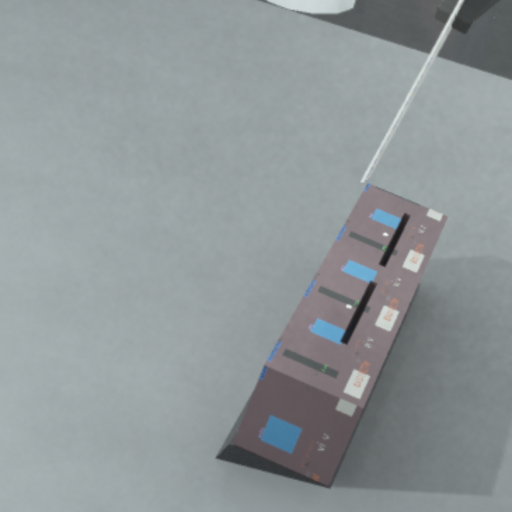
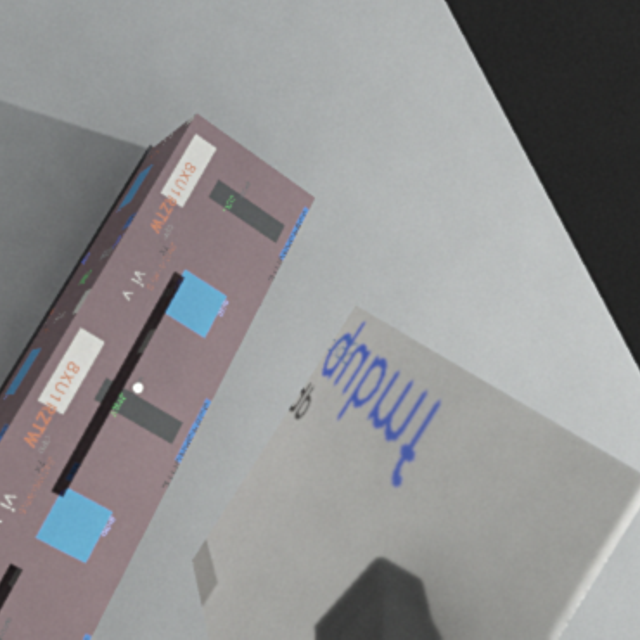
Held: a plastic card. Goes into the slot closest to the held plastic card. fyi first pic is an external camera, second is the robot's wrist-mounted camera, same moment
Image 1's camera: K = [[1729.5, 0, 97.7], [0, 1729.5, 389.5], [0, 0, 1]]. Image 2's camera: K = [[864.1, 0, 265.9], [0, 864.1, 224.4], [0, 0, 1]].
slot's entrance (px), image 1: (359, 311)
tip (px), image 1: (365, 179)
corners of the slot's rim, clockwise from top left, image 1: (370, 280), (377, 283), (347, 345), (339, 341)
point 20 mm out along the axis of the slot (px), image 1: (377, 268)
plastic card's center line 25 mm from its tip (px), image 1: (398, 119)
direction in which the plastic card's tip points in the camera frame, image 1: [-0.45, 0.86, 0.24]
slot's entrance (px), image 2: (121, 378)
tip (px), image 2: (276, 433)
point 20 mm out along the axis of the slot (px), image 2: (149, 377)
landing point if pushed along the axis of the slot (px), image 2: (178, 423)
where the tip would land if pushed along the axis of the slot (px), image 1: (319, 291)

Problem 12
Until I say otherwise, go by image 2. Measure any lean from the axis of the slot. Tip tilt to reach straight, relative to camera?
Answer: 14° toward the camera.

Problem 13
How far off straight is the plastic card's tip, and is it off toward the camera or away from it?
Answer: 14°, away from the camera

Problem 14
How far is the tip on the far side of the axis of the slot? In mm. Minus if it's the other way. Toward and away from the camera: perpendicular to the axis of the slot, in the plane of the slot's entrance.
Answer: 14.2

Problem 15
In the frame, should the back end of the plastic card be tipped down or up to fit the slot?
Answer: up

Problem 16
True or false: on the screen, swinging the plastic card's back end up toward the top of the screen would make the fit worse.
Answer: False
